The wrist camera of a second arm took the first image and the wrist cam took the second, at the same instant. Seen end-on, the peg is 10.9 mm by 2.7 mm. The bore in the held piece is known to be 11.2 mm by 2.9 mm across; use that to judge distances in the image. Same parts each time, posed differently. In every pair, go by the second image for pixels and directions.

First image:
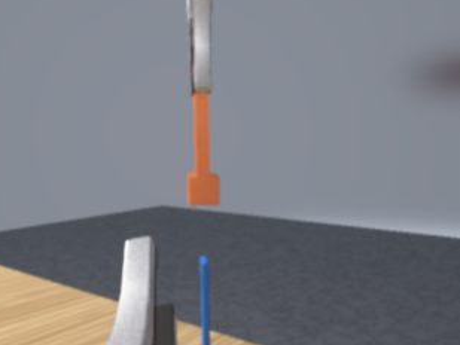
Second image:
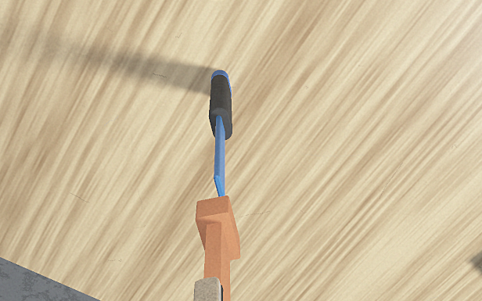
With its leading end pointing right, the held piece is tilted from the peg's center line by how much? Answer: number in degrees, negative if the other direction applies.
0.0
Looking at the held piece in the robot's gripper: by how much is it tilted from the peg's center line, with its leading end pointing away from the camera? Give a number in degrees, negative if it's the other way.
0.0
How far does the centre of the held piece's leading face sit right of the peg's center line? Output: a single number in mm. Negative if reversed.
0.0
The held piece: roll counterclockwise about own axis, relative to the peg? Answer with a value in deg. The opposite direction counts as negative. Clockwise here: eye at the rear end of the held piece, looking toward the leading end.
0.0
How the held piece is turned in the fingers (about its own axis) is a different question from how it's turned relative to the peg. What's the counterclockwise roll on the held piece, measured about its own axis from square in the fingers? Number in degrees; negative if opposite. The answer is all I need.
0.0
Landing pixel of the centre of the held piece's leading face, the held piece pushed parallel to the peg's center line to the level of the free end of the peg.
[219, 188]

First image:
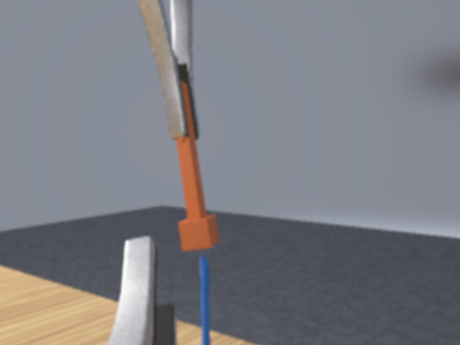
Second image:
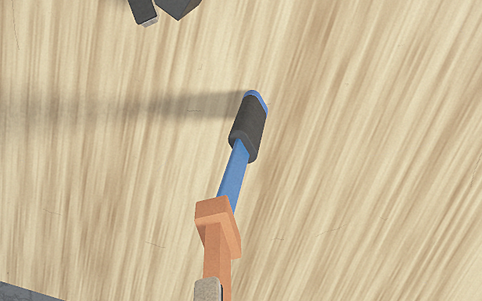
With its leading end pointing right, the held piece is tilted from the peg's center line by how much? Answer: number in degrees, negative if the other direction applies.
-9.1
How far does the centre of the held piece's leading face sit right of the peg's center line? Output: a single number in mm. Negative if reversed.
-0.6
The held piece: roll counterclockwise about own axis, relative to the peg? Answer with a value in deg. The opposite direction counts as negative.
-15.4
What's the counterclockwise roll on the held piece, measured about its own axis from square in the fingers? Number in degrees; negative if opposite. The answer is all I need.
2.7
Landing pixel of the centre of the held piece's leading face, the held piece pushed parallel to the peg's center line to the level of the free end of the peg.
[221, 212]

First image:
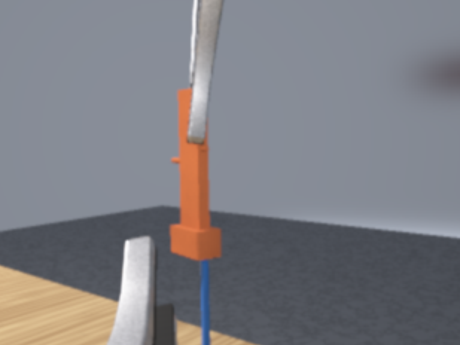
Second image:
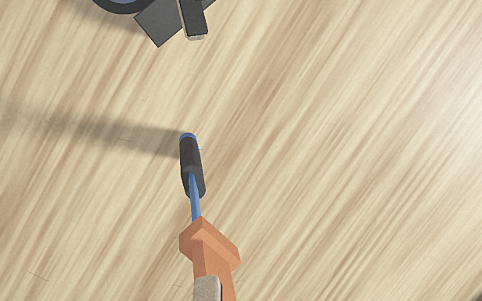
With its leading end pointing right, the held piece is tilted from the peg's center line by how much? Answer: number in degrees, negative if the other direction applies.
0.0
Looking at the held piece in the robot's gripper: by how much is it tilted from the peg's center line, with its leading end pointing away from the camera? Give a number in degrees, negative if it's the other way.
0.0
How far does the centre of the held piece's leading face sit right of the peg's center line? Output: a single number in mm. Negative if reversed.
3.4
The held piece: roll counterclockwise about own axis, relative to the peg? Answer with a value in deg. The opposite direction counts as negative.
31.0
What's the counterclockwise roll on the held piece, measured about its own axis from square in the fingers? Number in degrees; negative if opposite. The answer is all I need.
30.4
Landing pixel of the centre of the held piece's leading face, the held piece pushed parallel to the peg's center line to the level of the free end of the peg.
[208, 239]

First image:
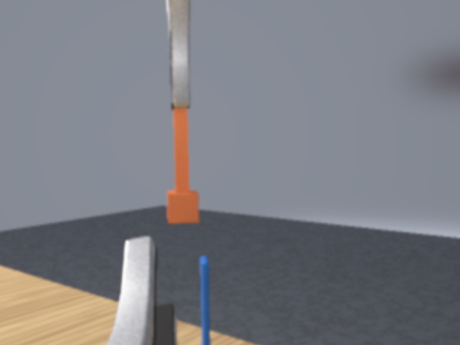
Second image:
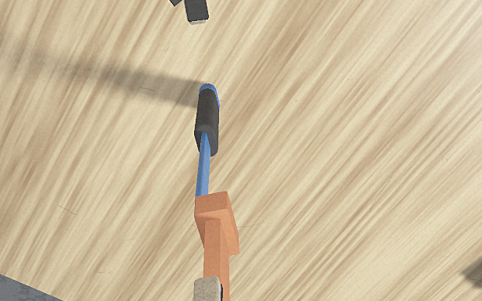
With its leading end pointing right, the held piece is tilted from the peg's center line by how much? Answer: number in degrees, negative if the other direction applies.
-0.6
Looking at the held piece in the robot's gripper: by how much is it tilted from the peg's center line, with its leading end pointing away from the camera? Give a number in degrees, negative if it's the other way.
-2.2
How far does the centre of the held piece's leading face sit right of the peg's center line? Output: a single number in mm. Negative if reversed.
6.3
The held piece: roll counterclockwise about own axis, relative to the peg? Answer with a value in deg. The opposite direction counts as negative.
0.0
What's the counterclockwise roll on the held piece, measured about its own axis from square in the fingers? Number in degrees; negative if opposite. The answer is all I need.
0.0
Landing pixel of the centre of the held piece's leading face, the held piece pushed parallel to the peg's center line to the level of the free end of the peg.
[218, 191]

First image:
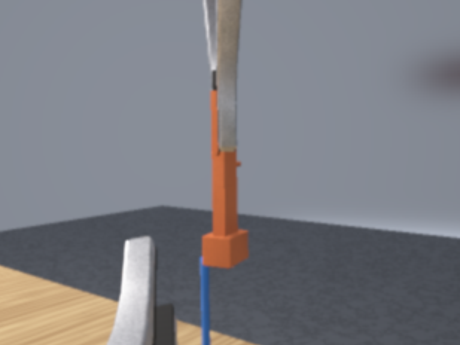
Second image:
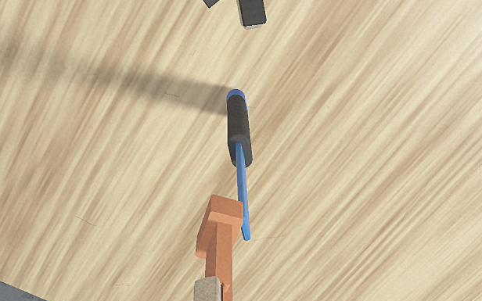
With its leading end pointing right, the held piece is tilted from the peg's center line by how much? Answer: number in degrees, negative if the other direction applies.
0.3
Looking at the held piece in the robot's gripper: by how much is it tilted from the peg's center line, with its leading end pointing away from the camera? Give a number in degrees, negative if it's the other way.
-0.4
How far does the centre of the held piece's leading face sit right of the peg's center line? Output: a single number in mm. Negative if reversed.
-9.0
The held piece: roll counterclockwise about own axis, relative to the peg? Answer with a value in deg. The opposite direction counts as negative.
-29.8
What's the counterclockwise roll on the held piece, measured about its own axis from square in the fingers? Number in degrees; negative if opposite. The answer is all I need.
-29.8
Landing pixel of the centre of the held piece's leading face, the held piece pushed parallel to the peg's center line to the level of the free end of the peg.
[219, 219]
